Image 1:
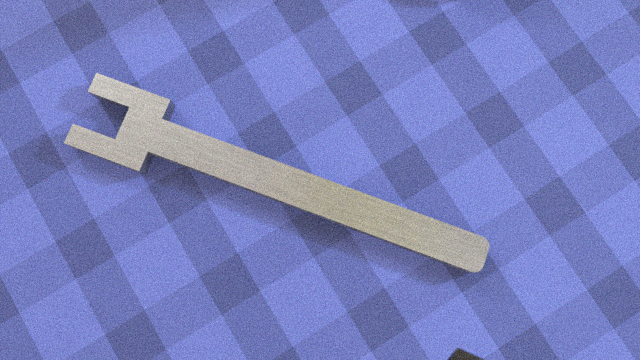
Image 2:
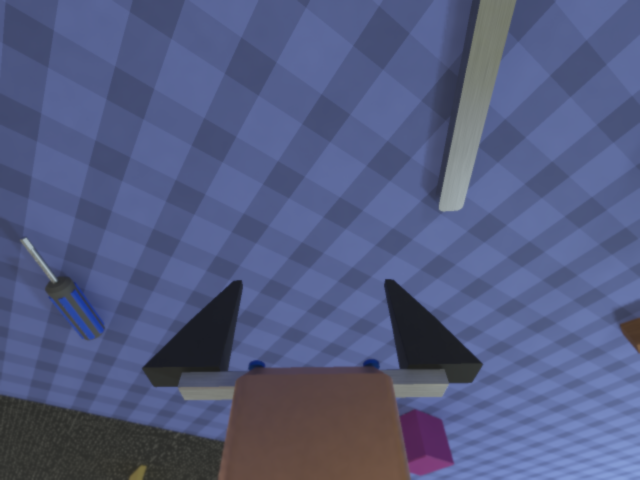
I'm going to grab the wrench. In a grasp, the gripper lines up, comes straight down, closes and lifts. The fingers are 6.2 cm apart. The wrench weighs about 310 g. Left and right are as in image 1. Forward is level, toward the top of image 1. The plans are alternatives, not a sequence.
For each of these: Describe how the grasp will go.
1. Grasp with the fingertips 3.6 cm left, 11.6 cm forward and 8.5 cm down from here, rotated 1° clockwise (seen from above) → The fingers miss it, and close on air.
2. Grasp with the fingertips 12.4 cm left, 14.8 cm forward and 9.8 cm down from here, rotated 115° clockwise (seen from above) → A finger hits the wrench on the way in.
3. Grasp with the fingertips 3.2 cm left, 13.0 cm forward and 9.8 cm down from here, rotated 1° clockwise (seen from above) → It's held firmly, and lifts cleanly.
